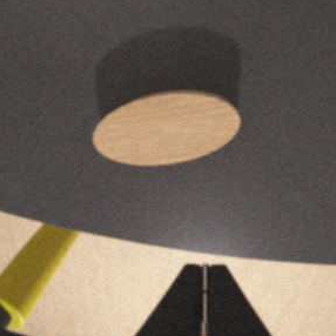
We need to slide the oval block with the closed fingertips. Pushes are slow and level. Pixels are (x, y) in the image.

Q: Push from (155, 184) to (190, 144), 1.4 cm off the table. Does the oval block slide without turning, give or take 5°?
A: No.
